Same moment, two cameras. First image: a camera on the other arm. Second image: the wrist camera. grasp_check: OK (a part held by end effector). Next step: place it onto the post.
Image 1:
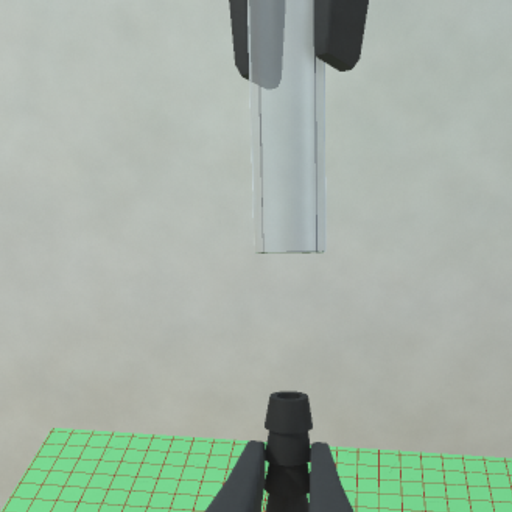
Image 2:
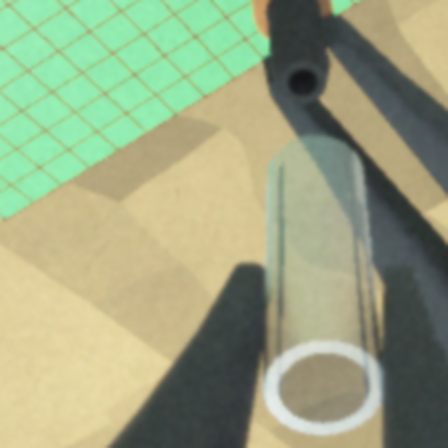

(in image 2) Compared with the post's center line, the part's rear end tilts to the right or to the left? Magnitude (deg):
3° left
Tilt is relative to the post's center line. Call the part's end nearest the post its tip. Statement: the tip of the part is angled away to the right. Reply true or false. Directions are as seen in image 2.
true
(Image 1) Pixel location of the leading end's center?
(290, 252)
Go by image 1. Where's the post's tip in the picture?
(289, 395)
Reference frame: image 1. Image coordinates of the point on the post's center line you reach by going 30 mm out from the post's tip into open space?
(291, 240)
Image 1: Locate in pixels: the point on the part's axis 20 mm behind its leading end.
(288, 139)
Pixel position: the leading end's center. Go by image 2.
(315, 175)
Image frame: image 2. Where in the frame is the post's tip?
(302, 82)
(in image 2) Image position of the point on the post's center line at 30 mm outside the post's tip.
(316, 183)
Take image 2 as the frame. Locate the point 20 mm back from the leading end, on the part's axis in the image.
(318, 257)
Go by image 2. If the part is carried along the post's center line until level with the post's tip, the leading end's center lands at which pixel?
(302, 83)
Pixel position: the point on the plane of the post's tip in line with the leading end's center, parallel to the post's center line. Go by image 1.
(288, 396)
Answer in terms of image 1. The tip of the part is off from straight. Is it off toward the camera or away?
toward
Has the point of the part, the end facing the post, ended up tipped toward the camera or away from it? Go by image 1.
Toward the camera
